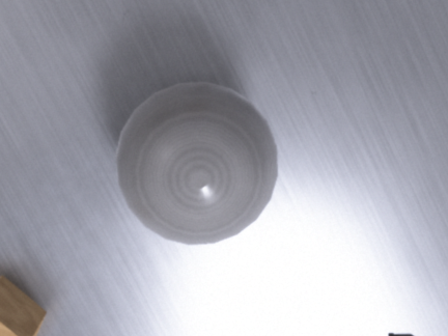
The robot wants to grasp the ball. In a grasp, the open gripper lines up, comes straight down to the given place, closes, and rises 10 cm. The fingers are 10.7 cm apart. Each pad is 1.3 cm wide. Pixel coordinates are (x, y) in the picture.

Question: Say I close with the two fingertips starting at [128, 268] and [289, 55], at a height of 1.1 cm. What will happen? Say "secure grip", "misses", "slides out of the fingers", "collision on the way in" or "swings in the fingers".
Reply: secure grip
